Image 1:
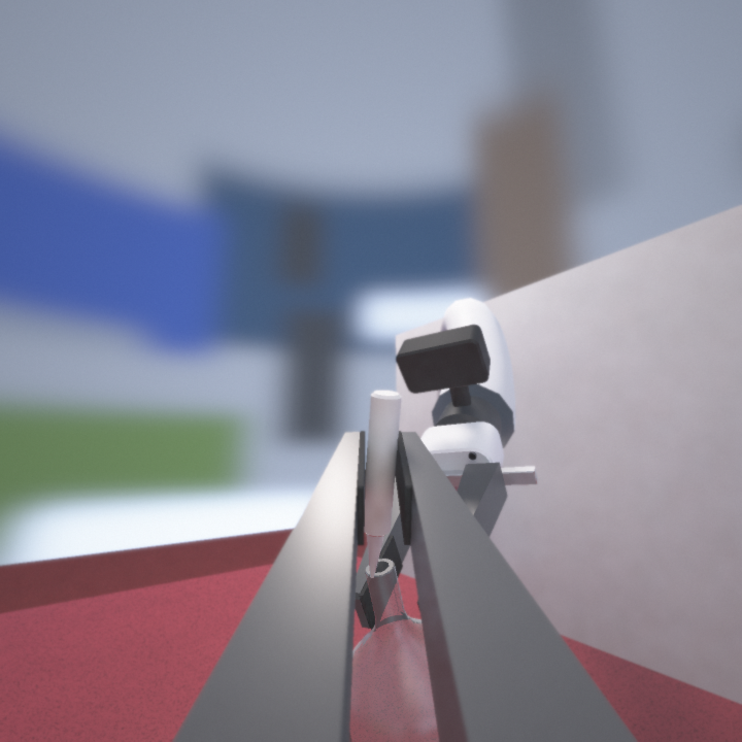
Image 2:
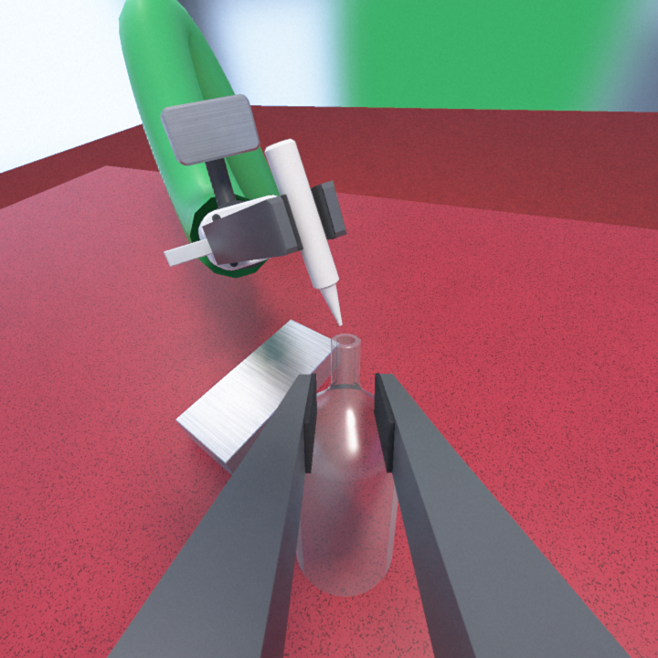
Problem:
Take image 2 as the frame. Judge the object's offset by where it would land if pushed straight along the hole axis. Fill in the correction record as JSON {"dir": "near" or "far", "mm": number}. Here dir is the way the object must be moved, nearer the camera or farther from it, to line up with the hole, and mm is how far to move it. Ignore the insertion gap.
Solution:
{"dir": "near", "mm": 9.0}
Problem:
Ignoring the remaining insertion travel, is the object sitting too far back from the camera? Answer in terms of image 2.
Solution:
Yes.
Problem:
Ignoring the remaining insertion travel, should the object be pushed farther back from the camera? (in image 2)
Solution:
No.
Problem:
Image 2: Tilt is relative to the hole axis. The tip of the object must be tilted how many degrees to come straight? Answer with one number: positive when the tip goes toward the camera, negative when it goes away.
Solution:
+3°
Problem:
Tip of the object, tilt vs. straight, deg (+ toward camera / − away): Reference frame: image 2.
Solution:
-3°
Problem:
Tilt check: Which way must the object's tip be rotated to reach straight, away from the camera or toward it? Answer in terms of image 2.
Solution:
The tip must be rotated 3° toward the camera.
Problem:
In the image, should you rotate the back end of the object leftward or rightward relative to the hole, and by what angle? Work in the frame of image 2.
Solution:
Rightward, 17°
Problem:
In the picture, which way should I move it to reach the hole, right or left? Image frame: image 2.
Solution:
right
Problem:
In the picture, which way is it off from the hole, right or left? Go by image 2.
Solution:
left
